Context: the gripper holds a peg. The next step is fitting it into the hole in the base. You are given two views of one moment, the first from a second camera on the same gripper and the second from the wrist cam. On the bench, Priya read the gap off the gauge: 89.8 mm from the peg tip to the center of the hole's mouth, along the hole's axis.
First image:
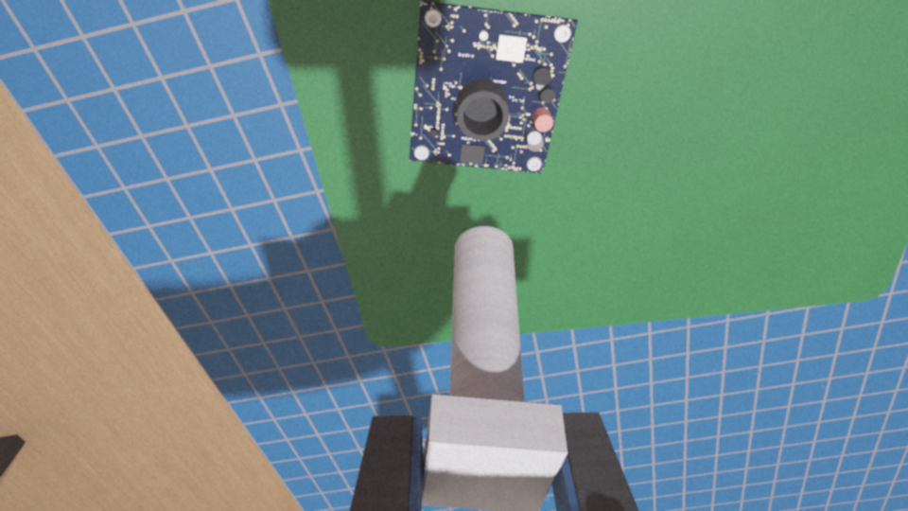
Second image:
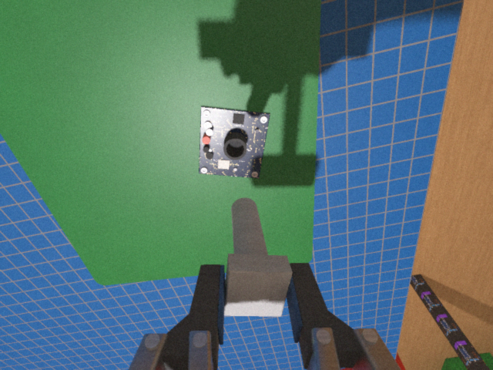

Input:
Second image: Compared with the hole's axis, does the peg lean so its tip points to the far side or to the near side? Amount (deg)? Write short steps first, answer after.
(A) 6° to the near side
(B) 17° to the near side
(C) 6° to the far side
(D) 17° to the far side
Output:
If it were straight, the peg would be seen about 37° from end-on
It's seen about 31° from end-on
Its back end leans 37 - 31 = 6° to the near side, so its tip points to the far side
So: C
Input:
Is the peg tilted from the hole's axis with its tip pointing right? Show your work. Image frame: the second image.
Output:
Tip at [243, 207]
50 mm back along its center line: [252, 262]
If it were straight, that would be at [248, 271]
The difference has a component of 4.3 px right
At about 2.12 px/mm, that's 4.3 / 2.12 = 2.0 mm
Its back end leans asin(2.0 / 50) = 2° that way, so its tip points left
So: No
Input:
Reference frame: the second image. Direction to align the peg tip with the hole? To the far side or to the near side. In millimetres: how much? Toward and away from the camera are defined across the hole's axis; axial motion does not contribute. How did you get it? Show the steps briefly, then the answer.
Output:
The second image: tip at [243, 207], hole at [235, 149]
The first image: tip at [483, 244], hole at [483, 116]
Let g be the gap along the axis, d the offset away from the second image's camera, and s the offset to the right in the second image
s ≈ 4.5 mm
In the second image it looks 36.5 mm out along the axis: 0.42 g + 0.91 d - 0.02 s = 36.5
In the first image it looks 34.9 mm out along the axis: 0.38 g - 0.92 d - 0.11 s = 34.9
Solving: g = 90.0 mm, d = -1.3 mm
So: 1.3 mm to the far side
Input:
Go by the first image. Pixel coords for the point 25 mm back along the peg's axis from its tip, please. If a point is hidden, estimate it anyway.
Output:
[484, 310]
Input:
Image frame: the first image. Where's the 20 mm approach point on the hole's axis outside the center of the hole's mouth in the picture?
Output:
[485, 137]
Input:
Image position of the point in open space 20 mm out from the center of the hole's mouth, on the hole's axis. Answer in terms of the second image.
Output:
[235, 159]
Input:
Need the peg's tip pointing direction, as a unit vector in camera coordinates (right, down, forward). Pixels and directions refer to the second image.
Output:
[-0.07, -0.44, 0.89]
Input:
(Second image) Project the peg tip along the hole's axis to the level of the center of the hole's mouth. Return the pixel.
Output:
[240, 148]
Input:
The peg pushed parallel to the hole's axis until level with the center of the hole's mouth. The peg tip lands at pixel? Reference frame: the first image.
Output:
[472, 120]
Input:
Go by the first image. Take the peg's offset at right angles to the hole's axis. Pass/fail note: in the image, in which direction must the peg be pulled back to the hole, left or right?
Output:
Right
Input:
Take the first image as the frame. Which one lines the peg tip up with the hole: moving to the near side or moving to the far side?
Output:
Near side
